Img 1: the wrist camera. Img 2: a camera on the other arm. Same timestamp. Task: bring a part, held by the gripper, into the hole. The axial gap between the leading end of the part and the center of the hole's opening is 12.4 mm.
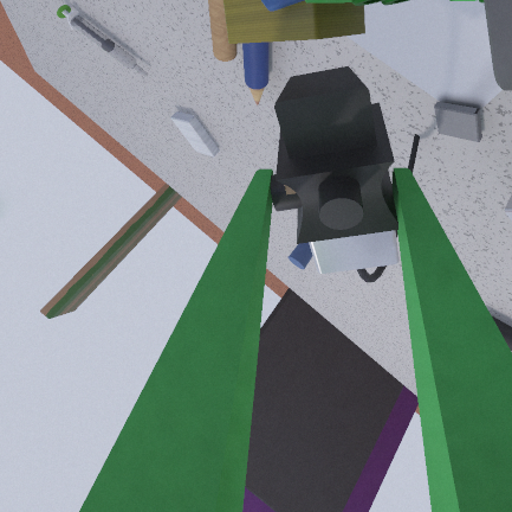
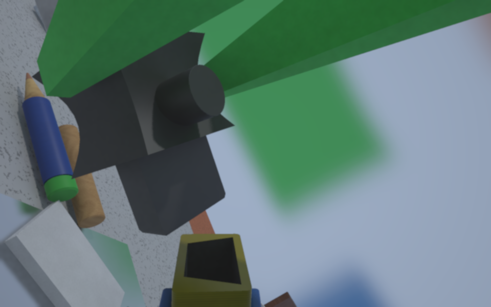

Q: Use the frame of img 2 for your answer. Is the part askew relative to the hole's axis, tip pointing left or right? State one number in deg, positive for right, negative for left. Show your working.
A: Tip at (181, 217)
30 mm back along its center line: (144, 112)
If it were straight, that would be at (182, 107)
The difference has a component of 40.1 px left
At about 3.92 px/mm, that's 40.1 / 3.92 = 10.2 mm
Its tail end leans asin(10.2 / 30) = 20° that way, so its tip points right
=> 20

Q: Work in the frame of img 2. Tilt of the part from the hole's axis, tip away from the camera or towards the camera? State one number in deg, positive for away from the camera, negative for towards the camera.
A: -8

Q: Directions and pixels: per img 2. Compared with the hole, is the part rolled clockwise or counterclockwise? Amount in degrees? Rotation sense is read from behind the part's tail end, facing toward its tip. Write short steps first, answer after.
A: Across its tip, its midline runs from (148, 237) to (207, 200)
Matched to the hole, that would run from (176, 230) to (185, 206)
So it's rolled about 38° clockwise
=> Clockwise, 38°

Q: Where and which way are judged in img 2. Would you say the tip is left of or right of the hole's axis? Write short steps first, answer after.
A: Tip at (181, 217), hole at (211, 257)
Gap along the axis ≈ 12.4 mm
Pushed straight in, it lands at (180, 258)
Its miss has a component of 30.6 px left
Scale that way ≈ 3.55 px/mm
Offset = 30.6 / 3.55 = 8.6 mm
=> Left

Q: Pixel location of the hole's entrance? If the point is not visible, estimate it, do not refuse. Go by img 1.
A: (295, 38)

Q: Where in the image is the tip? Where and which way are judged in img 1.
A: (319, 82)

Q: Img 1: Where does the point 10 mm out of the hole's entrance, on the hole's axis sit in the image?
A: (298, 78)

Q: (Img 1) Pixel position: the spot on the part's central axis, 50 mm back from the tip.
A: (347, 209)

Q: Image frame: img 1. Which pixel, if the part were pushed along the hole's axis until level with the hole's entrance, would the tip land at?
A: (316, 36)

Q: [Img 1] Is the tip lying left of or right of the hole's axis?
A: Right

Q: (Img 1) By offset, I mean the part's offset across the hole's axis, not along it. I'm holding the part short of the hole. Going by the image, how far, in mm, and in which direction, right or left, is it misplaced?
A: 5.6 mm, right

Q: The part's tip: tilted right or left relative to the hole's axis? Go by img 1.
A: Left
